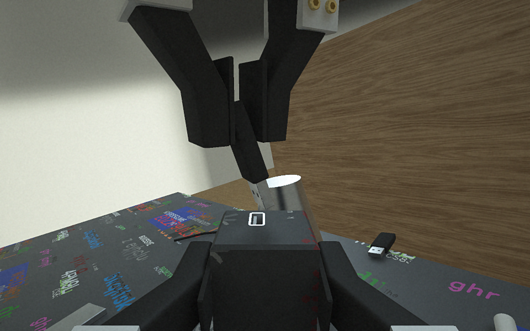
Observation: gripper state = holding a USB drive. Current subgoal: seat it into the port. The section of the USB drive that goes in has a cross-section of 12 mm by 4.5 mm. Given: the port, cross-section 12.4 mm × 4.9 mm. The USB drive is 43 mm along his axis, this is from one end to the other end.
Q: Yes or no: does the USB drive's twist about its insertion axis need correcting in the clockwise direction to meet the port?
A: Yes
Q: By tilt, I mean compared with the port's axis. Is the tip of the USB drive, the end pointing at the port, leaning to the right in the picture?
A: Yes
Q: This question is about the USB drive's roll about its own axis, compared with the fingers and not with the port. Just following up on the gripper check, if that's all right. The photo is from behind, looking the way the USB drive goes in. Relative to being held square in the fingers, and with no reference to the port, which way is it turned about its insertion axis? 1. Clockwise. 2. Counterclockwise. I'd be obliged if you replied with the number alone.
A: 1
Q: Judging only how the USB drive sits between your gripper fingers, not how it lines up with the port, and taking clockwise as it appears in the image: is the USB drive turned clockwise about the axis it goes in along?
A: Yes
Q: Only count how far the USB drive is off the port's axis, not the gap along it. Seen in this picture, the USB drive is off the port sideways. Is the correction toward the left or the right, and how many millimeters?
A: Toward the left, 3.3 mm
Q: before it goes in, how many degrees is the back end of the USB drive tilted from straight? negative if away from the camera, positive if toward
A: +4.2°
